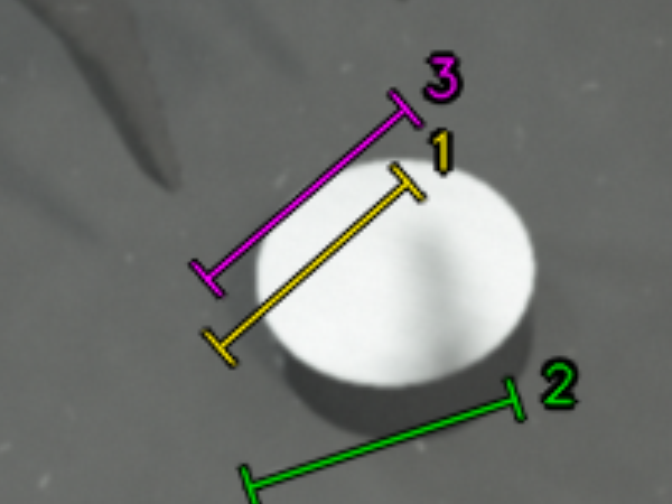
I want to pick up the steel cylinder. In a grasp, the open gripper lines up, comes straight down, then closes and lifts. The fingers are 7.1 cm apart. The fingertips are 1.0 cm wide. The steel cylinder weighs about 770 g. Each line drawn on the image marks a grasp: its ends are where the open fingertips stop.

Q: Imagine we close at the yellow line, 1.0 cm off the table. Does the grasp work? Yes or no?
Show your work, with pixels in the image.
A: Open fingertips: [219, 347] and [407, 182]
Way in: clear.
The fingers overlap it by 1.7 cm from their tips.
They meet a corner or a slope.
That's too steep for friction to hold.
Answer: No
